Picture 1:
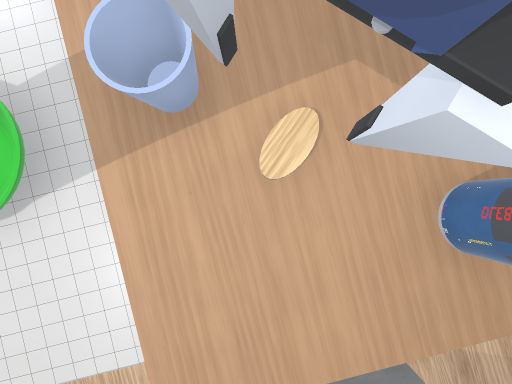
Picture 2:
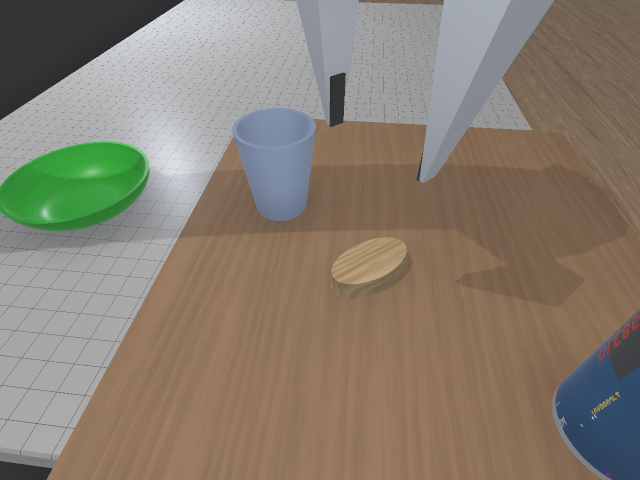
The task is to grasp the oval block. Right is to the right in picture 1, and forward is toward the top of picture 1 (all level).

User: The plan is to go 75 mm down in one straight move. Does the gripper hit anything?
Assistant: No
